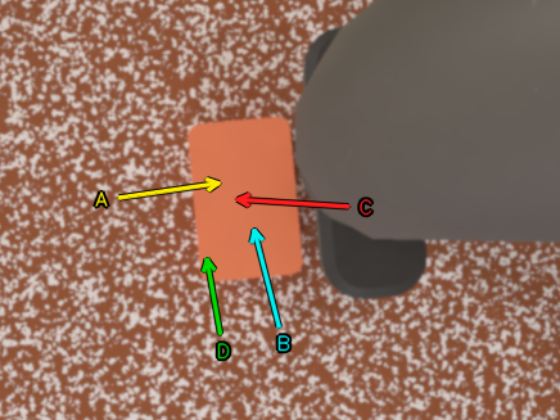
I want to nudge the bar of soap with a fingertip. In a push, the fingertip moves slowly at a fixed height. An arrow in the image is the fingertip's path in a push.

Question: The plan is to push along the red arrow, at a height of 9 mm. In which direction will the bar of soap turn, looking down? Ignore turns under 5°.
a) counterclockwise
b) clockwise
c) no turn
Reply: c

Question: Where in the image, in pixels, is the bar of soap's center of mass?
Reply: [246, 200]

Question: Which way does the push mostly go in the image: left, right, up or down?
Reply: left

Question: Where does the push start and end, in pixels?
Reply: From [347, 206] to [238, 199]
